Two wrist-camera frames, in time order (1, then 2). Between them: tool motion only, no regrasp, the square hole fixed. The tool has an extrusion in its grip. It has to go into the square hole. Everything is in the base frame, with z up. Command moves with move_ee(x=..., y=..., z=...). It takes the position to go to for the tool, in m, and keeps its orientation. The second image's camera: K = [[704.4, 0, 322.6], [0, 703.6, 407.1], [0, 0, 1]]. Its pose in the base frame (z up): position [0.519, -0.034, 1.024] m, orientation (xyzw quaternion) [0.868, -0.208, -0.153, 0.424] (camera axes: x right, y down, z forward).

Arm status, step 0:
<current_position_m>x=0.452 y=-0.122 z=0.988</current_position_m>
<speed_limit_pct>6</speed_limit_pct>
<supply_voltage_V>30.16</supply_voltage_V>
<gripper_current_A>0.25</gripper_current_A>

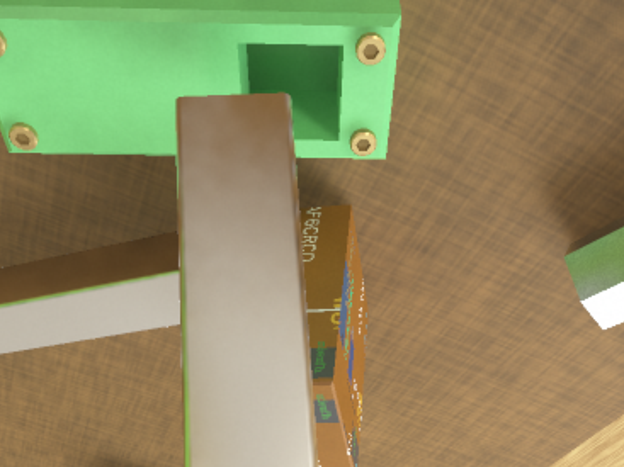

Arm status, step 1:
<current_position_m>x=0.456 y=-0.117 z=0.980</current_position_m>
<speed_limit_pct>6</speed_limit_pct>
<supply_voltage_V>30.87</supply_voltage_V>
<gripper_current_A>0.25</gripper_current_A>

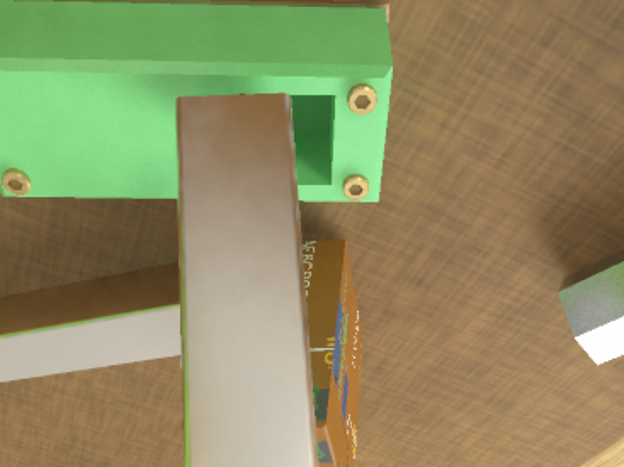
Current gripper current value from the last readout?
0.25 A
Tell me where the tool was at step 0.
x=0.452 y=-0.122 z=0.988
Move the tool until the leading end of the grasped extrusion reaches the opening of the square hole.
move_ee(x=0.457, y=-0.128, z=0.969)
